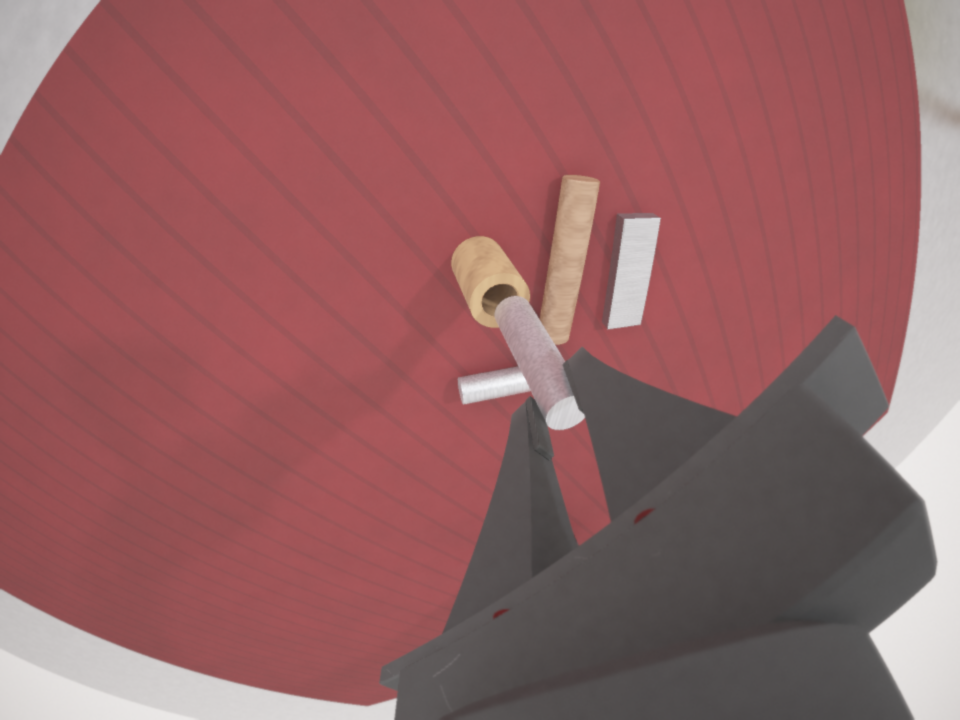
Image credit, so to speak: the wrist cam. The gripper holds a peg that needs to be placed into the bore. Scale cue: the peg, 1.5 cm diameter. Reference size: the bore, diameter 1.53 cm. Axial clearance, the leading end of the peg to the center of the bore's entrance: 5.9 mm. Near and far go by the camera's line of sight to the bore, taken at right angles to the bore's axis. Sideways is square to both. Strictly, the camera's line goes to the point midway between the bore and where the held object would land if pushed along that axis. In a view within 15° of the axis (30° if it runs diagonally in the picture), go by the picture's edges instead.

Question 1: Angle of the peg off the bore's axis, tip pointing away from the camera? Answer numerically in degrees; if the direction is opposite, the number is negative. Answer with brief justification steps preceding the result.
Tip at (512, 312)
50 mm back along its center line: (560, 398)
If it were straight, that would be at (558, 392)
The difference has a component of 6.4 px away from the camera
At about 2.1 px/mm, that's 6.4 / 2.1 = 3.0 mm
Its tail end leans asin(3.0 / 50) = 3° that way, so its tip points towards the camera
Answer: -3
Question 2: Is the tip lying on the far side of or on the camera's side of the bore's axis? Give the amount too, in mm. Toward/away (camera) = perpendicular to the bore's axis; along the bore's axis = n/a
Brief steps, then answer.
Tip at (512, 312), bore at (500, 301)
Gap along the axis ≈ 5.9 mm
Pushed straight in, it lands at (508, 304)
Its miss has a component of 7.0 px away from the camera
Scale that way ≈ 2.03 px/mm
Offset = 7.0 / 2.03 = 3.4 mm
Answer: far side, 3.4 mm
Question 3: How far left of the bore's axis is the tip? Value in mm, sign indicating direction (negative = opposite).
-2.1
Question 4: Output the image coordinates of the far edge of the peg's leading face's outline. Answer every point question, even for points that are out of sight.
(519, 324)
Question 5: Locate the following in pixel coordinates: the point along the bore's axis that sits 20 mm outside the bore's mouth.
(515, 327)
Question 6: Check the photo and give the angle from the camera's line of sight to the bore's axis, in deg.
34 degrees
